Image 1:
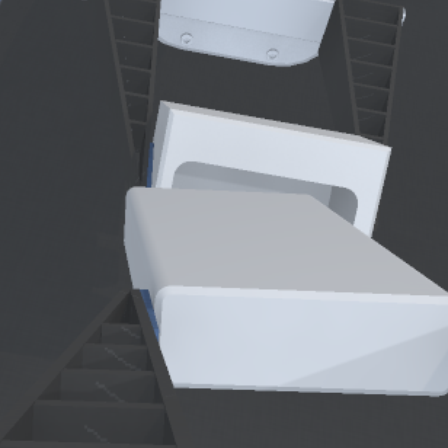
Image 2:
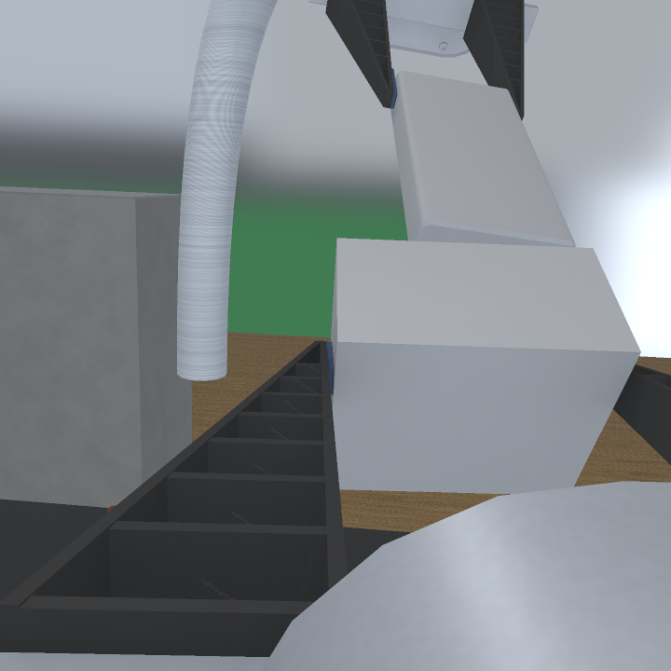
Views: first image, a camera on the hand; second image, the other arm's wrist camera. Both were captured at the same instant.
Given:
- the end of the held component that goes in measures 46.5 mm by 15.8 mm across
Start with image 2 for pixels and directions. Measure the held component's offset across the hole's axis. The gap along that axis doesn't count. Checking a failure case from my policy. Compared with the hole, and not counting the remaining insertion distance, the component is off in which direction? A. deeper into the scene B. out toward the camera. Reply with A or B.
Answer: A
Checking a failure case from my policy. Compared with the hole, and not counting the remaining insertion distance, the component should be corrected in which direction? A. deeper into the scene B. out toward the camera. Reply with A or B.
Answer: B
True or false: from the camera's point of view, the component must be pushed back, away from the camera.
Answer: False
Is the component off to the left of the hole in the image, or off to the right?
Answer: It's off to the right.
